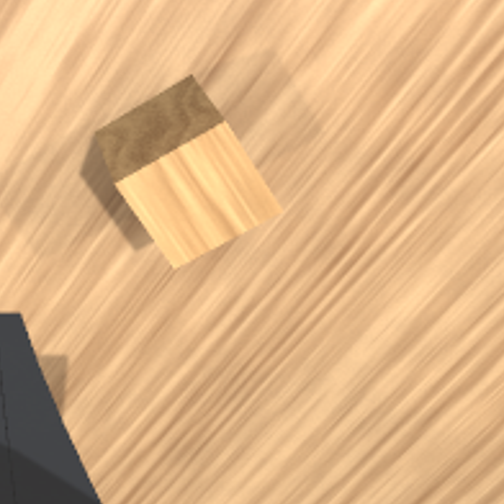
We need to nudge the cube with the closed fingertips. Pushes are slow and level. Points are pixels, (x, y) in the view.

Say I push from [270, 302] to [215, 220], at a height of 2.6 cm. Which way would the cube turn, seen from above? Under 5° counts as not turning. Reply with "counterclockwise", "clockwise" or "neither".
neither
